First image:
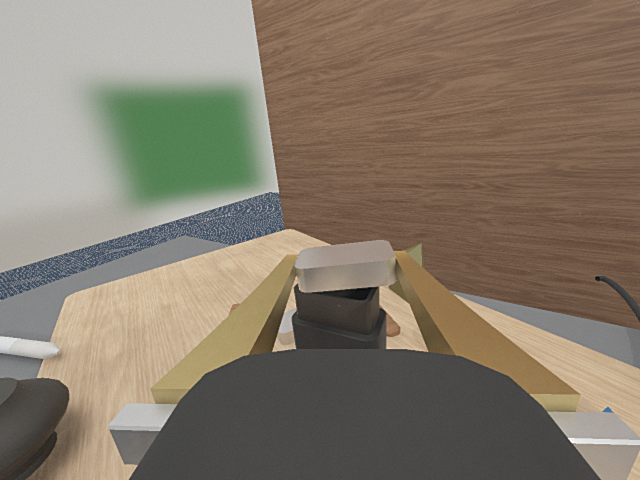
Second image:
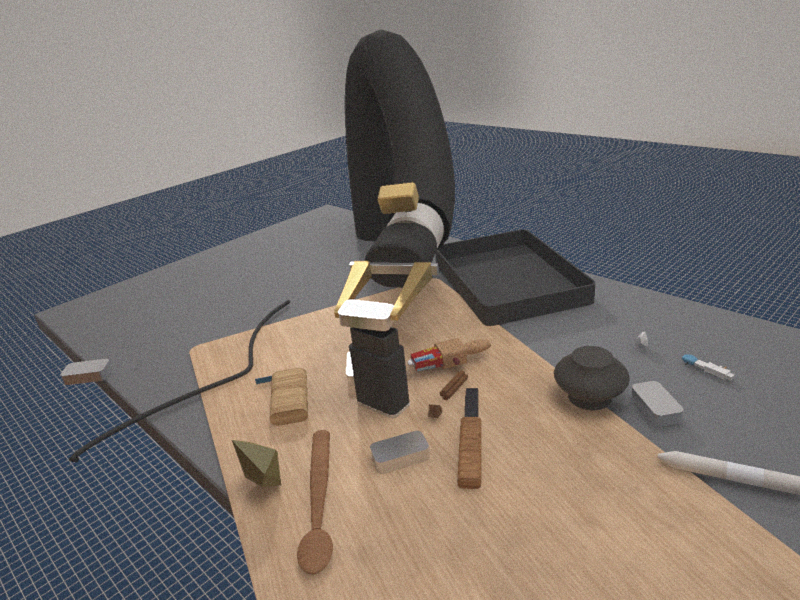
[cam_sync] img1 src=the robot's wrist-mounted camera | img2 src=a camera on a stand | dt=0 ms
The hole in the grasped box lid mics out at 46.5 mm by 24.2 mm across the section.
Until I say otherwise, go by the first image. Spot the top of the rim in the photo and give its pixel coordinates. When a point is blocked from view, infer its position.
(335, 285)
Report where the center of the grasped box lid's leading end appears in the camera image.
(346, 276)
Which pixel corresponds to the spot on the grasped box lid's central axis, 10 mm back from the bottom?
(344, 259)
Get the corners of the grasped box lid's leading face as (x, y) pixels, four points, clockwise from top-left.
(304, 269), (389, 260), (399, 284), (297, 294)
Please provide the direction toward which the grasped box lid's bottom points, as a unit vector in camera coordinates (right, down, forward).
[0.14, 0.93, 0.33]
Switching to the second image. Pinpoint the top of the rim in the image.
(373, 329)
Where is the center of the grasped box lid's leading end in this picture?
(367, 321)
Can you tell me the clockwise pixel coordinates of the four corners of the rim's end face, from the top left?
(348, 328), (363, 318), (399, 329), (384, 340)
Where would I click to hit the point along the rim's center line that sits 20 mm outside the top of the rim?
(371, 311)
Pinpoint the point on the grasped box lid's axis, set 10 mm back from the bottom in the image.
(366, 312)
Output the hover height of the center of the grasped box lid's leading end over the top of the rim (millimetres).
6.8
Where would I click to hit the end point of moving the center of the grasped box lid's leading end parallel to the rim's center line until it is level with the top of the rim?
(368, 327)
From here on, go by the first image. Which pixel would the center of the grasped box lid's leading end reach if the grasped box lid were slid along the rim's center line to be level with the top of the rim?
(347, 287)
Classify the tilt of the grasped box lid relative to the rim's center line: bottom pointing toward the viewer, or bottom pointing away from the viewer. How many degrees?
1.5° toward
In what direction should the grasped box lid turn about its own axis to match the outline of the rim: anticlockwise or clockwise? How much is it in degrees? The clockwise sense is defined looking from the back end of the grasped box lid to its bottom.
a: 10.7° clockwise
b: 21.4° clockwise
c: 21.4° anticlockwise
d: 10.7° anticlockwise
b
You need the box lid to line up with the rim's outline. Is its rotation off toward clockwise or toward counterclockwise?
It's off toward counterclockwise.
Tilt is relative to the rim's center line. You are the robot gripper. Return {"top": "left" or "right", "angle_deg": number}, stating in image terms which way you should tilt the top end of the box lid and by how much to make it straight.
{"top": "right", "angle_deg": 3.3}
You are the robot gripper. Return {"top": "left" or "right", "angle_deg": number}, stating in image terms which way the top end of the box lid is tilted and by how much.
{"top": "left", "angle_deg": 3.3}
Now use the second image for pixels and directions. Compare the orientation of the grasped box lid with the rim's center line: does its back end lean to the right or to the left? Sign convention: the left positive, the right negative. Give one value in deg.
-2.5
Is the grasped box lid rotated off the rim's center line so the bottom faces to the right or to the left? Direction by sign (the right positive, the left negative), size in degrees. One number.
-2.5
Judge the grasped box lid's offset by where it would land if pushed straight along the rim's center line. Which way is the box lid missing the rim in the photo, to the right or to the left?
It's missing it to the left.
